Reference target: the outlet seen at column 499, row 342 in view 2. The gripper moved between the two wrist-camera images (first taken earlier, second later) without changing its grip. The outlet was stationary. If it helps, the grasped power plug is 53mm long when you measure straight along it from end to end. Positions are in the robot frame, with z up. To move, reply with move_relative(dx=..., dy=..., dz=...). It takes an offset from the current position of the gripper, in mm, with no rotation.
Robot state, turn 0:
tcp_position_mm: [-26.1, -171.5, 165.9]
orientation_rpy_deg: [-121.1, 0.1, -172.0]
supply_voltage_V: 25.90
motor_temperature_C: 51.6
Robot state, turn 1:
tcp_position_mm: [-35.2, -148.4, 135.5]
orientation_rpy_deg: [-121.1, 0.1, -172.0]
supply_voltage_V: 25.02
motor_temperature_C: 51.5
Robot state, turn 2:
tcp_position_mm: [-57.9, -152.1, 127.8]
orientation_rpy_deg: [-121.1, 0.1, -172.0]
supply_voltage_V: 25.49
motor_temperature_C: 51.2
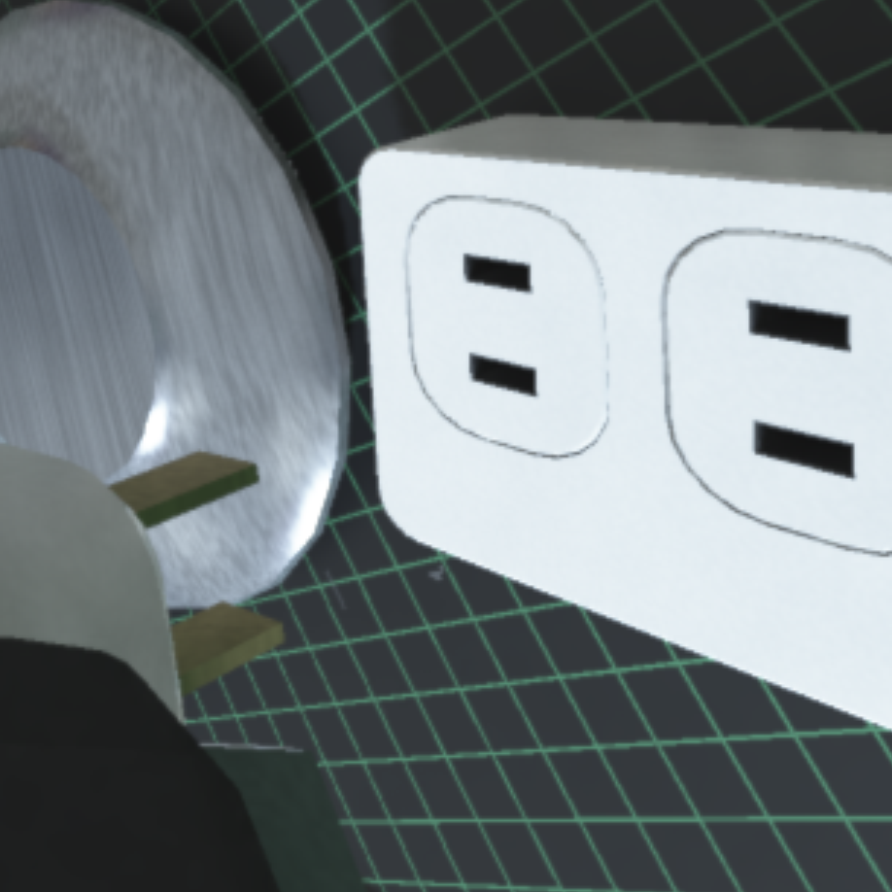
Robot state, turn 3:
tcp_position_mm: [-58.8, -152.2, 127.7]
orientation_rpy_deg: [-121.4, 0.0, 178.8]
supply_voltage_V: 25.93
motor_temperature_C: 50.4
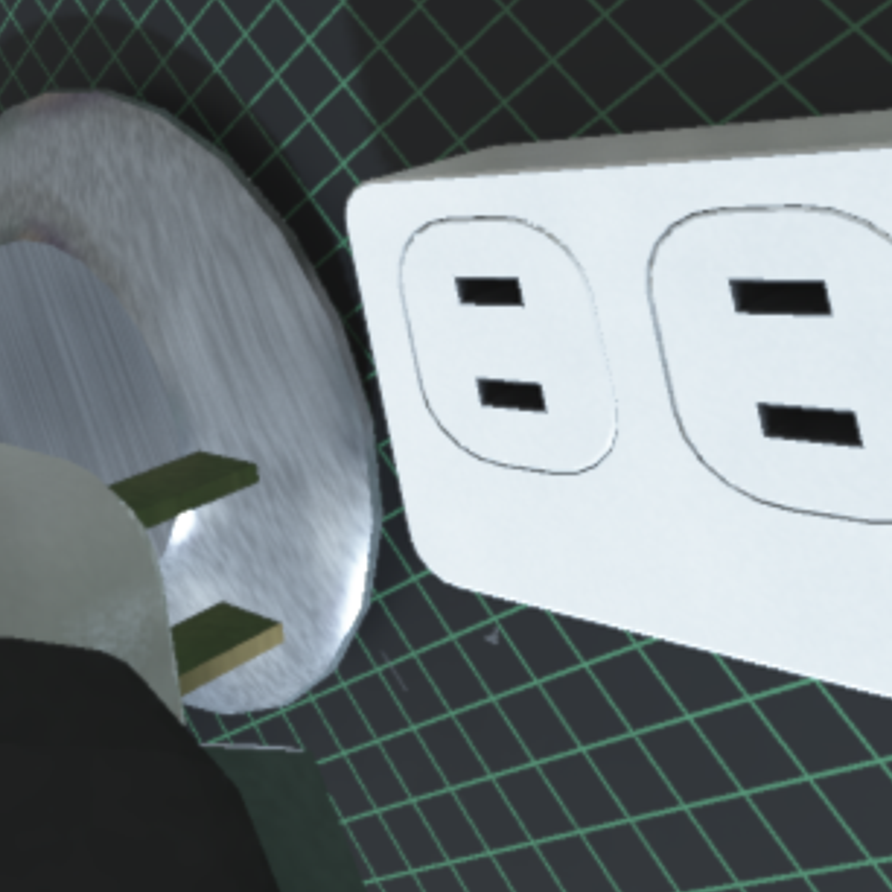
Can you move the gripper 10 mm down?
move_relative(dx=0.0, dy=0.0, dz=-10.0)
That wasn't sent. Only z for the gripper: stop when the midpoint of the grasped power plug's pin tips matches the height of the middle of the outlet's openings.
move_relative(dx=0.0, dy=0.0, dz=-62.4)
